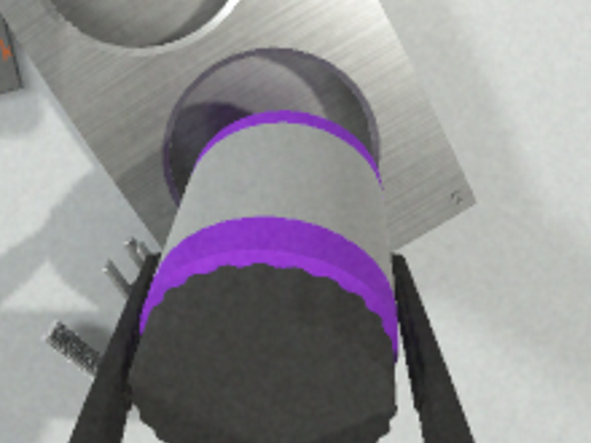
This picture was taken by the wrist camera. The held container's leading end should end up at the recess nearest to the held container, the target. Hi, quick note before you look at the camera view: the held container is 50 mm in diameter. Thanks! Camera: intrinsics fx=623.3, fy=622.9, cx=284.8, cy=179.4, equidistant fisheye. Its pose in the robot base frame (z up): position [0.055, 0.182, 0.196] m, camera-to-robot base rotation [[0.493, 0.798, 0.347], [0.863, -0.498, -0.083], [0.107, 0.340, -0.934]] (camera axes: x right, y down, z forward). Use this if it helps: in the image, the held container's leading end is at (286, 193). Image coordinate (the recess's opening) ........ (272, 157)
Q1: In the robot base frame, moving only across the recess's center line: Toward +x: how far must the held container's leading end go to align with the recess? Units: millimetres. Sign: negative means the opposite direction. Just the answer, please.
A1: -5
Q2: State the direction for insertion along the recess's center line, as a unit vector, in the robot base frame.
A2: [0.00, 0.00, -1.00]
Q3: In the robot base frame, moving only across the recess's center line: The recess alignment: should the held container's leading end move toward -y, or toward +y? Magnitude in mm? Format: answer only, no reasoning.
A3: 0 mm
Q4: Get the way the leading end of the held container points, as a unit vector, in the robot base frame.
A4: [-0.09, 0.25, -0.97]
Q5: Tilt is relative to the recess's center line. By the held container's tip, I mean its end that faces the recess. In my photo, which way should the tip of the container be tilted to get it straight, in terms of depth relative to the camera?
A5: Away from the camera
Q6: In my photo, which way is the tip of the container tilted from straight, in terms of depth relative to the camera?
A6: Toward the camera
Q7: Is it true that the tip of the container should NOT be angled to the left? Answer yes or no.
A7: no
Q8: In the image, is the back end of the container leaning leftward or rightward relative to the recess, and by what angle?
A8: Leftward, 13°
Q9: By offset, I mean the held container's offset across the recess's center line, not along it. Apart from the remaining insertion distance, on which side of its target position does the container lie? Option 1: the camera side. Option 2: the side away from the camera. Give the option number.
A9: 2
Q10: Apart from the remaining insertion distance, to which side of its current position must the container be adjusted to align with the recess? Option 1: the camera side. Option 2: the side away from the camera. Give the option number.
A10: 1
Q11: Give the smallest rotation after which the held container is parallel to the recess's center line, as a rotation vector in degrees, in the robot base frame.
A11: [-14, -5, 0]
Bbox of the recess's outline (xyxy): [169, 55, 373, 249]
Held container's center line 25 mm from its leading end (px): (279, 252)
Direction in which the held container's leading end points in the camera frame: [0.07, -0.52, 0.85]
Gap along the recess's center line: 17 mm
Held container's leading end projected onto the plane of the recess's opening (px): (280, 172)
